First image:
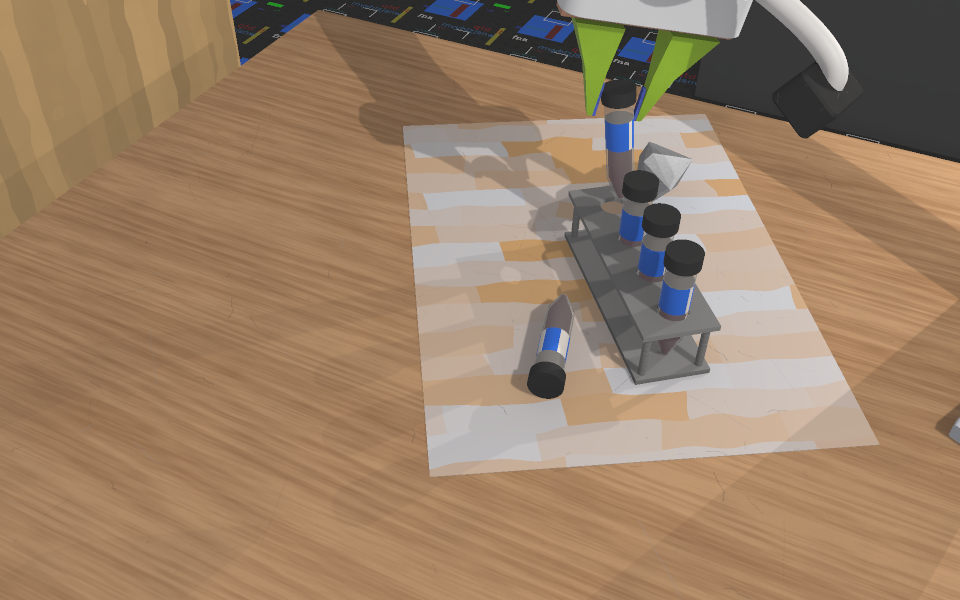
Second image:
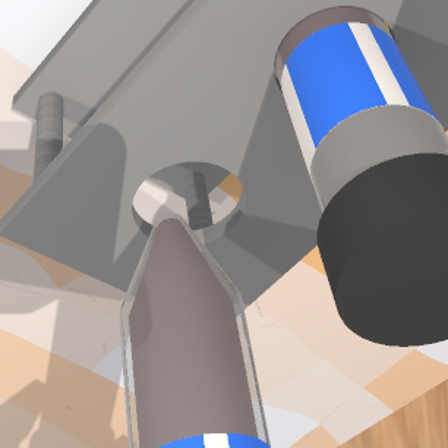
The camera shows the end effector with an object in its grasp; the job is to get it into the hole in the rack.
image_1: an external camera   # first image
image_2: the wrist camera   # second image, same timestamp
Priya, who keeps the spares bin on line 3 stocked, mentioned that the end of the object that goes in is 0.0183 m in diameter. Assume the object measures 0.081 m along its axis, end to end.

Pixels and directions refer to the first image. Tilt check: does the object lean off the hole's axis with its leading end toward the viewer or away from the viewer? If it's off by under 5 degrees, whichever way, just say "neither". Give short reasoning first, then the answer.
Leading end at (620, 197)
50 mm back along its center line: (619, 131)
If it were straight, that would be at (629, 133)
The difference has a component of 1.8 px away from the viewer
At about 0.83 px/mm, that's 1.8 / 0.83 = 2.2 mm
Its tail end leans asin(2.2 / 50) = 3° that way, so its leading end points toward the viewer
So: neither
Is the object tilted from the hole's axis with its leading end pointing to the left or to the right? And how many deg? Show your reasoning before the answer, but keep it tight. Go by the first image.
Leading end at (620, 197)
50 mm back along its center line: (619, 131)
If it were straight, that would be at (629, 133)
The difference has a component of 10.5 px to the left
At about 1.57 px/mm, that's 10.5 / 1.57 = 6.7 mm
Its tail end leans asin(6.7 / 50) = 8° that way, so its leading end points to the right
So: 8 degrees right
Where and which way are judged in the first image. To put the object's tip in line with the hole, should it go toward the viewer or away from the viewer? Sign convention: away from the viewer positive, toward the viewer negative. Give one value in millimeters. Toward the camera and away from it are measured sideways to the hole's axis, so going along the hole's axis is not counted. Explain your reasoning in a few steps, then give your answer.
The first image: leading end at (620, 197), hole at (614, 205)
The second image: leading end at (169, 221), hole at (189, 205)
Let g be the gap along the axis, d the offset away from the first image's camera, and s the offset to the right in the first image
s ≈ 3.3 mm
In the first image it looks 5.8 mm out along the axis: 0.81 g + 0.58 d = 5.8
In the second image it looks -3.6 mm across the axis (right is positive): -0.93 d - 0.36 s = -3.6
Solving: g = 5.3 mm, d = 2.6 mm
So: -2.6
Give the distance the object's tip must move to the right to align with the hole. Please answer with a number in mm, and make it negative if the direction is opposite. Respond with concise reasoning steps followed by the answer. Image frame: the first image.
Leading end at (620, 197), hole at (614, 205)
Gap along the axis ≈ 5.3 mm
Pushed straight in, it lands at (619, 203)
Its miss has a component of 5.0 px to the right
Scale that way ≈ 1.49 px/mm
Offset = 5.0 / 1.49 = 3.4 mm
So: -3.4
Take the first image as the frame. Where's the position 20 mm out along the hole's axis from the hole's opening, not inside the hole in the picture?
(617, 181)
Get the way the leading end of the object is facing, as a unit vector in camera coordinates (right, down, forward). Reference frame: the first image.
[0.11, 0.78, 0.61]
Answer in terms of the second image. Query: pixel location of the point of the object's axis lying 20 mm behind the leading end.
(183, 330)
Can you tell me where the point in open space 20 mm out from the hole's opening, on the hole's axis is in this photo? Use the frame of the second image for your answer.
(203, 296)
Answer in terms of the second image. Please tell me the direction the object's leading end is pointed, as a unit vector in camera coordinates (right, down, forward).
[-0.15, -0.69, 0.71]
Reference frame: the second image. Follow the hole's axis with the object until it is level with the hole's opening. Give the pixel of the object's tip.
(166, 199)
